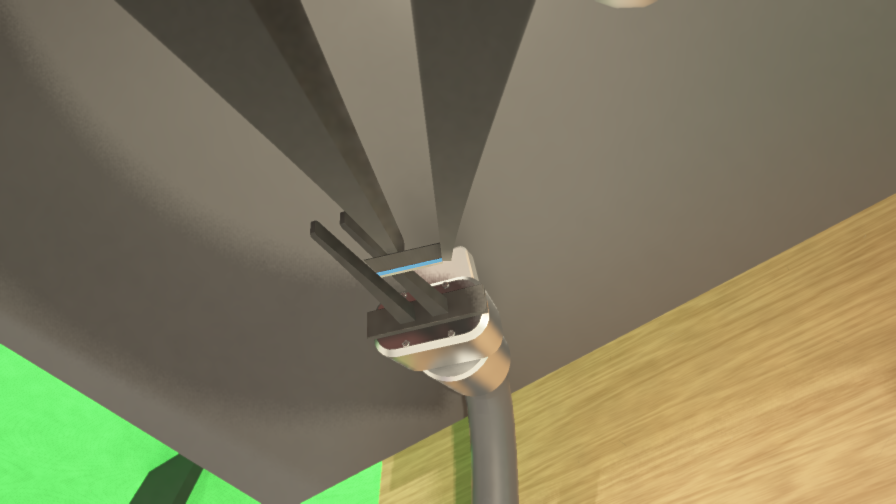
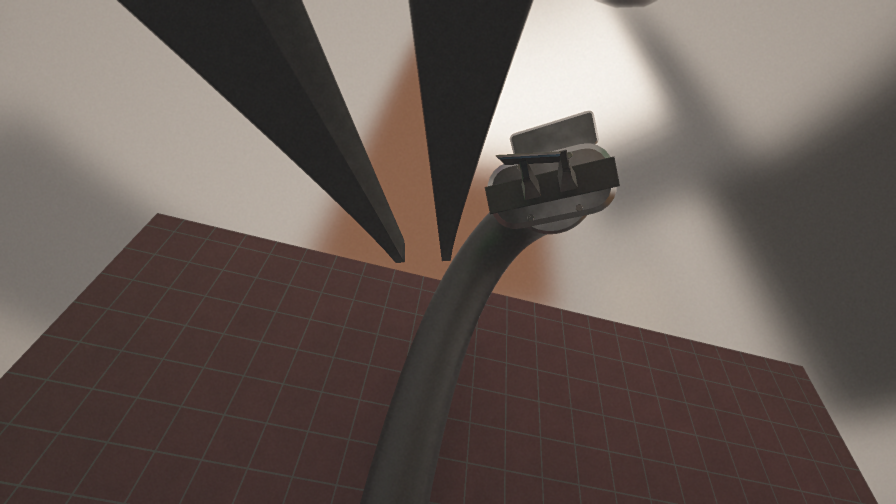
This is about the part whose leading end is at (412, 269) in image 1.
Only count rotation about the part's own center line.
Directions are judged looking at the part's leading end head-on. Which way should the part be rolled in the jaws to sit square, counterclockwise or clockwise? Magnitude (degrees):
counterclockwise, 11.1°
